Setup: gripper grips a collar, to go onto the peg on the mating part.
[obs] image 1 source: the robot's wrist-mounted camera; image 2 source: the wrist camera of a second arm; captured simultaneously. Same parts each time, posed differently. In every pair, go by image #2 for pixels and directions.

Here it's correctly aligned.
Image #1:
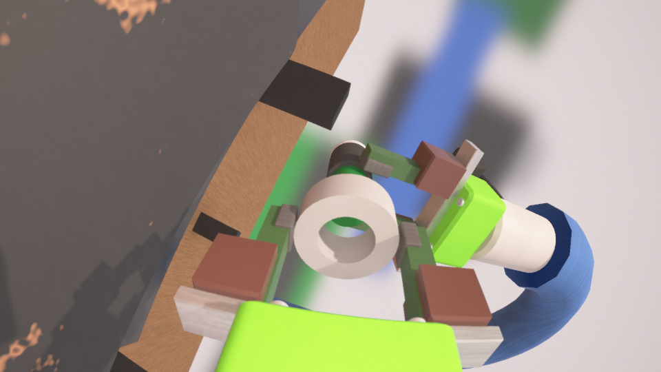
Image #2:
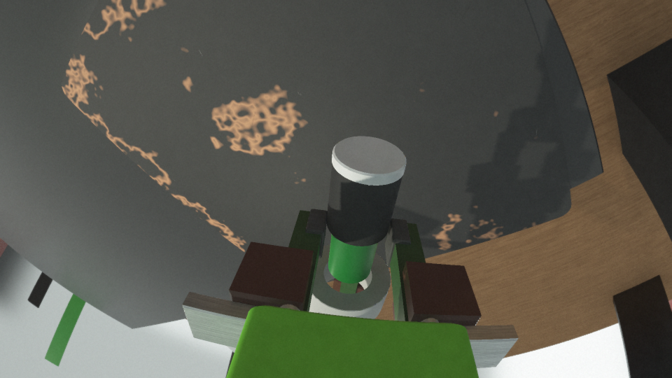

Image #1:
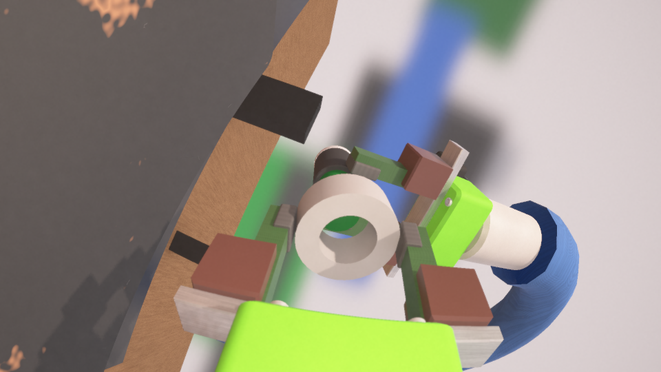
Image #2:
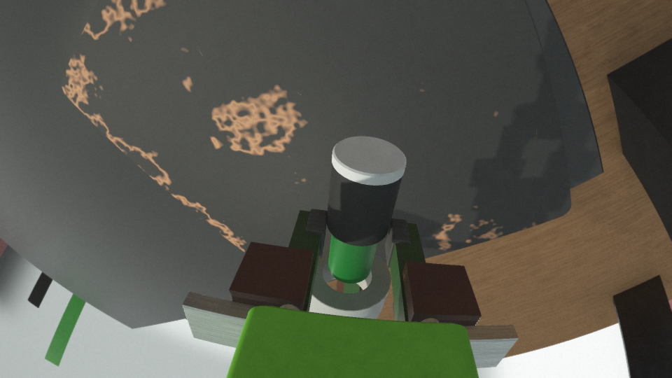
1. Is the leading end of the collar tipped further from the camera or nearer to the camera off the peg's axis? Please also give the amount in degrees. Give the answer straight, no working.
3 degrees further

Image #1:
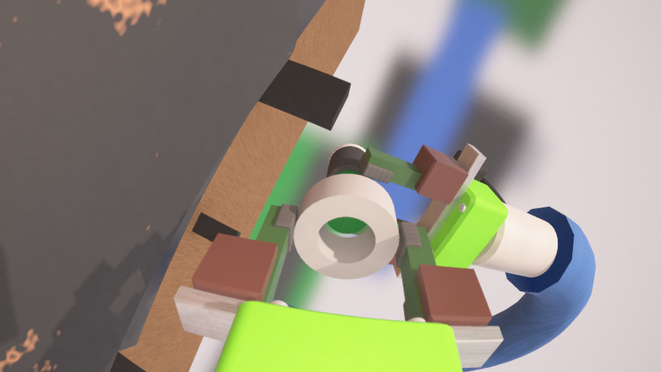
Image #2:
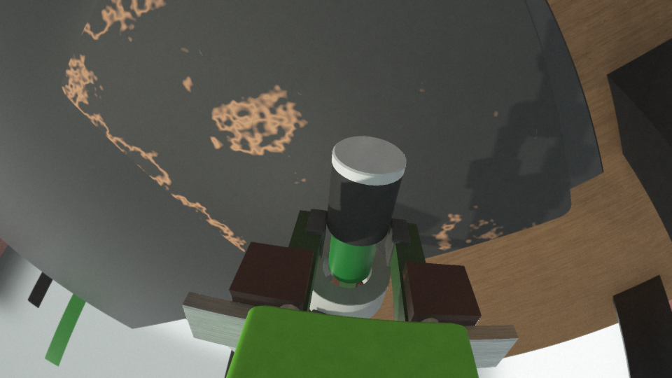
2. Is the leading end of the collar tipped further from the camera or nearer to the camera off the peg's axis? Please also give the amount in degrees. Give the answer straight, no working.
0 degrees
